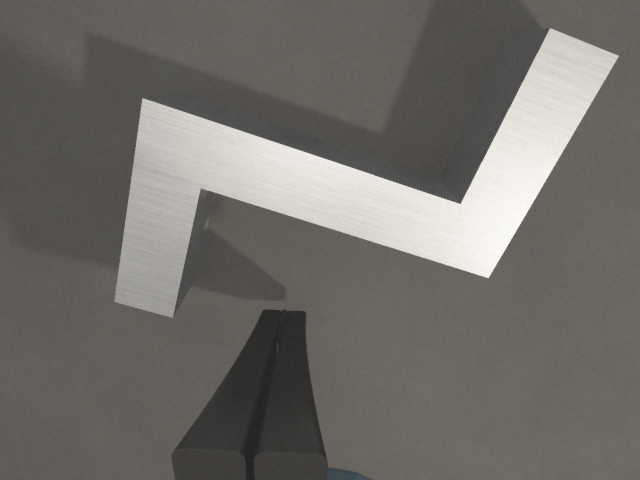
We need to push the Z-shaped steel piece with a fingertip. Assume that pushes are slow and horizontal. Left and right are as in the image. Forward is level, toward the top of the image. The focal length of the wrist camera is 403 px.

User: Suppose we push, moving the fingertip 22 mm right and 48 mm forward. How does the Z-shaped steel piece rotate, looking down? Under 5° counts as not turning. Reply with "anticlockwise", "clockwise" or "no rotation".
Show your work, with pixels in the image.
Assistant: The push goes from (284, 316) to (359, 171).
In the image, it goes mostly up.
The center of mass is at (330, 183).
The push's line passes right of the center of mass.
Pushing up, right of the center of mass, turns it counterclockwise.
Answer: anticlockwise
